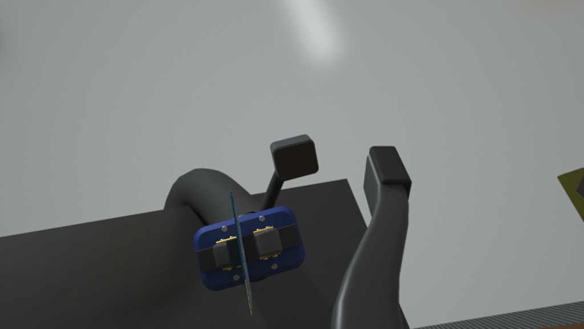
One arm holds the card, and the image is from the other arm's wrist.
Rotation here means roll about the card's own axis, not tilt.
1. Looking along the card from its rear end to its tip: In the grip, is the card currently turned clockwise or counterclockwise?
Counterclockwise

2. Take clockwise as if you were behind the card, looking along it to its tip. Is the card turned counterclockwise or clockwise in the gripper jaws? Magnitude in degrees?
Counterclockwise, 4°

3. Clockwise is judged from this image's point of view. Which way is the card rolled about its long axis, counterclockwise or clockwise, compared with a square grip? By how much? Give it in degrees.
Clockwise, 4°

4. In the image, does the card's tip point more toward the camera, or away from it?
Toward

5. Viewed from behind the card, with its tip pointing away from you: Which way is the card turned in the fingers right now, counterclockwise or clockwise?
Counterclockwise
